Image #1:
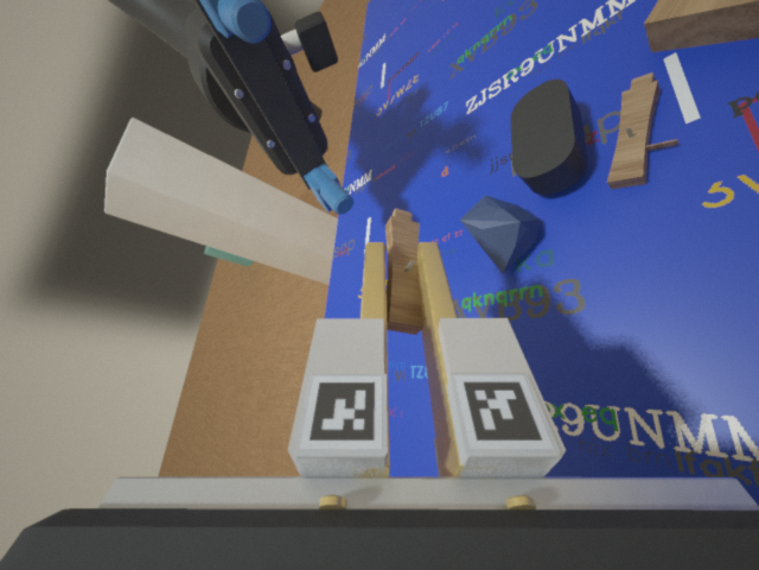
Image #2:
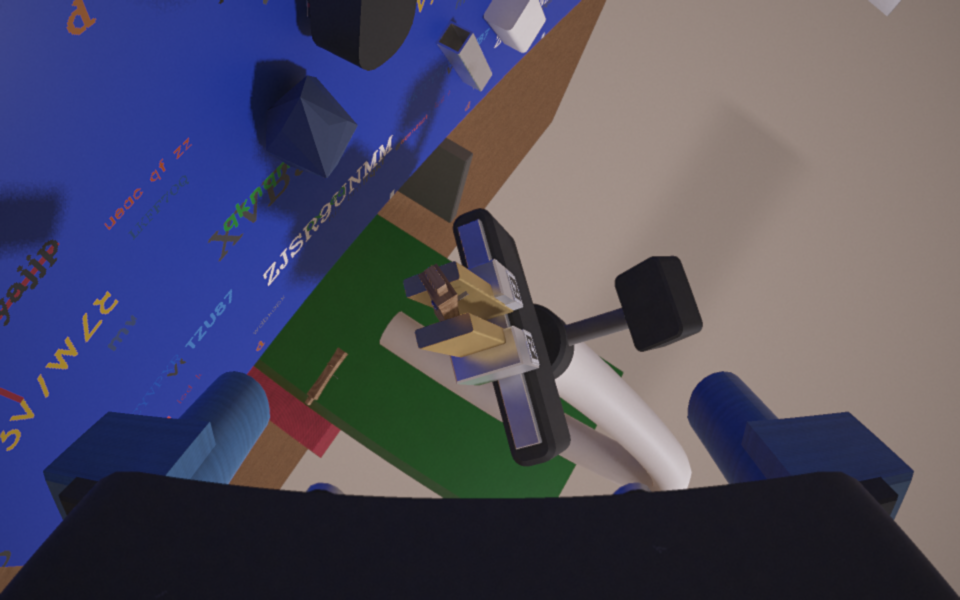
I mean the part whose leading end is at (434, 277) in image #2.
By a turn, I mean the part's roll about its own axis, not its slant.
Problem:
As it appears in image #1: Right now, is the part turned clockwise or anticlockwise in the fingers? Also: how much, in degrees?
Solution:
clockwise, 19°
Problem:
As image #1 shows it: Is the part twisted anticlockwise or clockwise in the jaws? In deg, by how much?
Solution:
clockwise, 19°
